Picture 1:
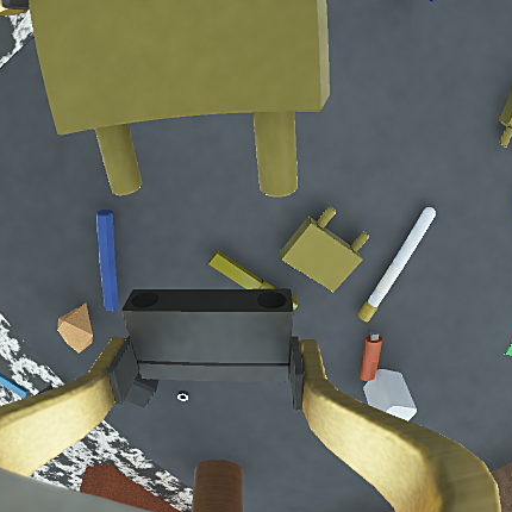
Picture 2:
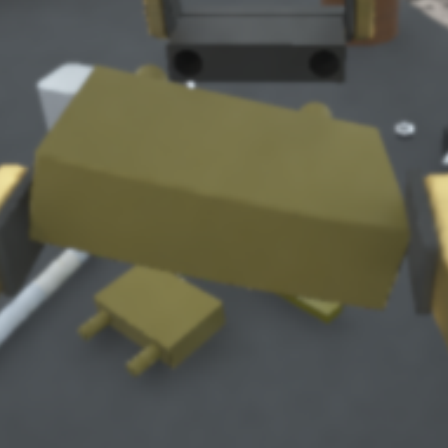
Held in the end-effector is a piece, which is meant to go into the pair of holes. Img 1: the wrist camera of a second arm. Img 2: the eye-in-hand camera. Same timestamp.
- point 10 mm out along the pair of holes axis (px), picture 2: (251, 84)

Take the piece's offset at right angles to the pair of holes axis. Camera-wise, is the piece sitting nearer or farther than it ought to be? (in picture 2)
nearer

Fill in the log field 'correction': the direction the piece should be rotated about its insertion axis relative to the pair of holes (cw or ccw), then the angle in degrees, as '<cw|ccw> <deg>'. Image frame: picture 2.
ccw 15

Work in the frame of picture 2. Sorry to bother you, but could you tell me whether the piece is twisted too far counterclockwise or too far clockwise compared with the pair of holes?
Clockwise
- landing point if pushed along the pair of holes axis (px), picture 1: (207, 318)
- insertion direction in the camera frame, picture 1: [0.00, 0.85, 0.52]
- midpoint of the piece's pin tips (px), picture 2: (233, 99)
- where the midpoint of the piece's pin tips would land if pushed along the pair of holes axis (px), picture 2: (248, 33)
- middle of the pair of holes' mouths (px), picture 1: (206, 299)
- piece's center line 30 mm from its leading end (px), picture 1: (168, 22)
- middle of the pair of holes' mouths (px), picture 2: (255, 63)

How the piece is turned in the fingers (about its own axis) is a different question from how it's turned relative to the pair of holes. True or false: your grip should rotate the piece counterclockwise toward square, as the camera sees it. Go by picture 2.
True
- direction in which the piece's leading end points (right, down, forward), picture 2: [-0.07, -0.32, 0.94]
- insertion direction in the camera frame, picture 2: [0.01, -0.46, 0.89]
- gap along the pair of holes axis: 29.1 mm

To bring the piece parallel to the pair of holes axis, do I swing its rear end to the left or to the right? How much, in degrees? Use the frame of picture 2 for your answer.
left, 2°

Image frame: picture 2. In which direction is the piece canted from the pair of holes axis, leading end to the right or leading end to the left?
left
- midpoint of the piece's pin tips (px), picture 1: (195, 188)
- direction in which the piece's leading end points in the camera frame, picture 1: [0.07, 0.77, 0.64]
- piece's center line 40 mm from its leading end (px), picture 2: (220, 209)

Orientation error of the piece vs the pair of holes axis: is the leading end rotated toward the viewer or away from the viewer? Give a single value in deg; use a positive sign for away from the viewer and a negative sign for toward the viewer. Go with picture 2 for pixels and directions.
+9

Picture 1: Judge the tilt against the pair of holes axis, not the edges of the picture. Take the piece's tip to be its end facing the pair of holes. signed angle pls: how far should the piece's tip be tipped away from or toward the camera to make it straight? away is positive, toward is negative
-7°

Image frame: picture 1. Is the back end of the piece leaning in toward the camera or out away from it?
toward
